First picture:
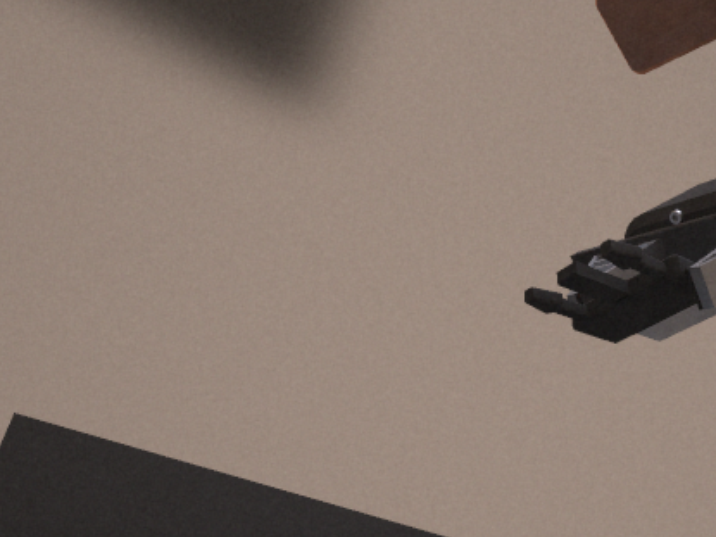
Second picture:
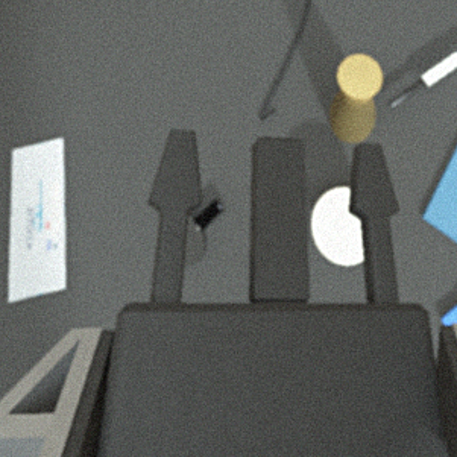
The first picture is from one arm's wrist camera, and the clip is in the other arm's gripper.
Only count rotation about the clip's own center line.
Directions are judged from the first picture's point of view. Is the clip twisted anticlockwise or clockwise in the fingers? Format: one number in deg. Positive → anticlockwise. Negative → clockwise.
15
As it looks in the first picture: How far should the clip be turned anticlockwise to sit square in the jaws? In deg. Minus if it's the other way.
-15
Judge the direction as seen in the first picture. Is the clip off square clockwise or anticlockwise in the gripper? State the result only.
anticlockwise
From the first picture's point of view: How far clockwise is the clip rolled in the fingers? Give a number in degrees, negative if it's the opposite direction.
-15
